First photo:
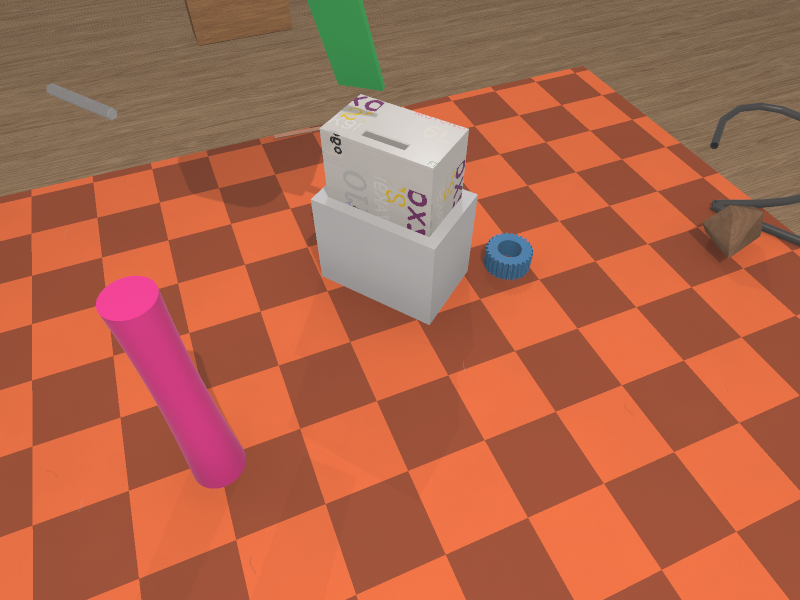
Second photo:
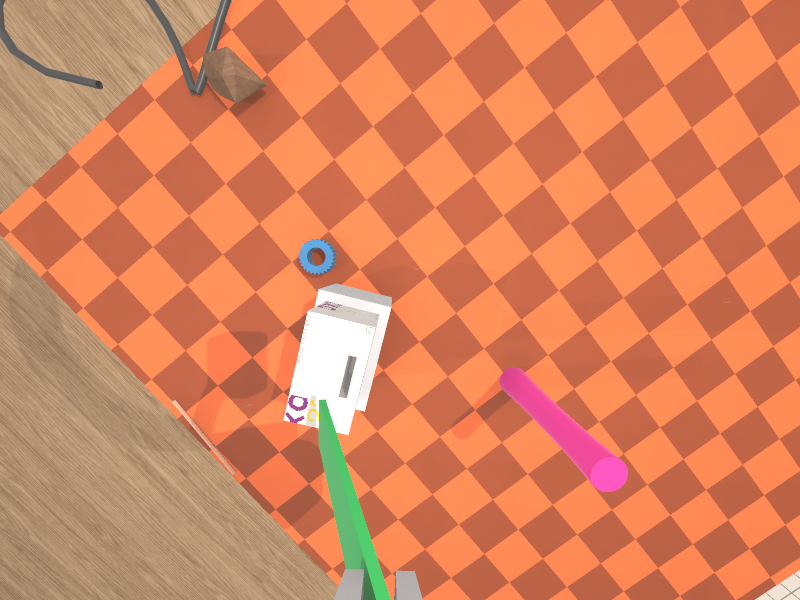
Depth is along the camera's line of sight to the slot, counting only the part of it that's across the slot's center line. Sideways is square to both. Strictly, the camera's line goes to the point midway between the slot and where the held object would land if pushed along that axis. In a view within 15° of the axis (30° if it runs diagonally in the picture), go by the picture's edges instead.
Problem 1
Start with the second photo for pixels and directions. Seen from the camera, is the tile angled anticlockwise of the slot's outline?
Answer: Yes
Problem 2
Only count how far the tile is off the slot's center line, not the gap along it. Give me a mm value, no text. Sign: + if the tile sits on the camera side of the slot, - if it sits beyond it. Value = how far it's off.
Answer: -15.6
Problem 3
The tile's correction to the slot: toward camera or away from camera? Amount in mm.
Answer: Toward camera, 15.6 mm.
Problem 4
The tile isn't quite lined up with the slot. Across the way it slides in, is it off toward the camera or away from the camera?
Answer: away
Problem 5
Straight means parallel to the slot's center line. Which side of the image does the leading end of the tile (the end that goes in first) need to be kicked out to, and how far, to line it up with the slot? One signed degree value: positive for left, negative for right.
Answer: -21.1°
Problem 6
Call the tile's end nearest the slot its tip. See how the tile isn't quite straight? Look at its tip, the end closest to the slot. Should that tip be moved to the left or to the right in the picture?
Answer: Right
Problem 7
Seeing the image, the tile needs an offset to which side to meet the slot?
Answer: The right
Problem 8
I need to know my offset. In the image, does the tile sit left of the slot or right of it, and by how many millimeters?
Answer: Left of it, 2.7 mm
